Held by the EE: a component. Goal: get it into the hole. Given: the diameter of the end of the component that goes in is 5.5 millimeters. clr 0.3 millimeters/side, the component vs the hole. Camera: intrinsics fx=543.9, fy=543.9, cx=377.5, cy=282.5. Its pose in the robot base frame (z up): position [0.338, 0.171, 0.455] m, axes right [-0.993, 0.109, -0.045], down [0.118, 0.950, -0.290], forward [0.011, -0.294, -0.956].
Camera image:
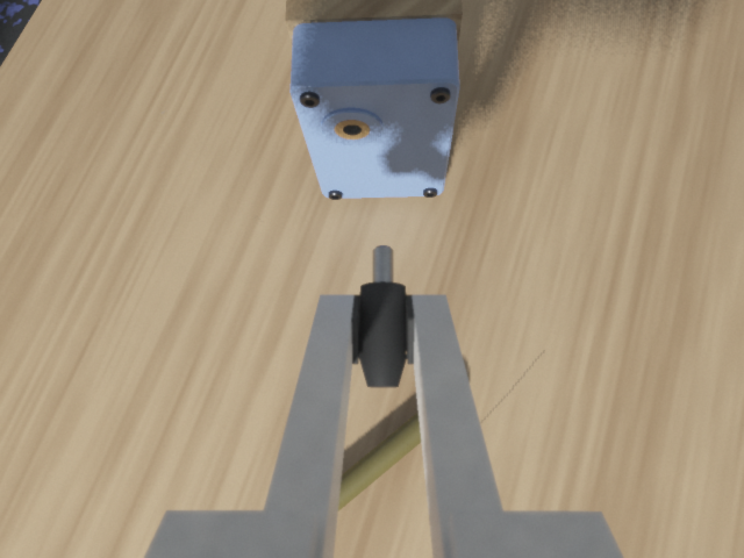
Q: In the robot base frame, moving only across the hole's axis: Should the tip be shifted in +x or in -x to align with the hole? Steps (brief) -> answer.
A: Move right ≈ -8.9 mm, along [-0.99, 0.10, -0.07]
Move away from the camera ≈ 14.0 mm, along [0.07, -0.01, -1.00]
x: -8.9 × -0.99 + 14.0 × 0.07 = 9.8 mm
Answer: +x

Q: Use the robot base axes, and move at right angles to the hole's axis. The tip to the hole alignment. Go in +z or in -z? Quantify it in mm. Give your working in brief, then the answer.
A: Move right ≈ -8.9 mm, along [-0.99, 0.10, -0.07]
Move away from the camera ≈ 14.0 mm, along [0.07, -0.01, -1.00]
z: -8.9 × -0.07 + 14.0 × -1.0 = -13.4 mm
Answer: -z, 13.4 mm

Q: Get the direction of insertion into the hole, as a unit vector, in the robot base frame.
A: [-0.10, -0.99, 0.00]

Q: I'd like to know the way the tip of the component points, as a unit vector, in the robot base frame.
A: [-0.11, -0.99, 0.04]

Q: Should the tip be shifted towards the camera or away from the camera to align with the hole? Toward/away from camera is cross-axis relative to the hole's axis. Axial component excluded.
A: Away

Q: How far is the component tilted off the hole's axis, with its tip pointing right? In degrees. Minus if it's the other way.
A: +1

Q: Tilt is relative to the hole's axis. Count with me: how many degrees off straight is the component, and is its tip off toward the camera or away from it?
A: 2 degrees, toward the camera.
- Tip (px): (383, 247)
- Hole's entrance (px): (352, 129)
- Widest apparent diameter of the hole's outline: 19 px
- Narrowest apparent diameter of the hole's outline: 11 px
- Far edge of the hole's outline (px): (352, 135)
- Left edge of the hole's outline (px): (342, 129)
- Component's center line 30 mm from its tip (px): (382, 359)
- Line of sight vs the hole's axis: 57°
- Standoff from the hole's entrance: 44.8 mm
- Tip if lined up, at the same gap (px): (351, 264)
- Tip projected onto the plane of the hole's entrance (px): (381, 103)
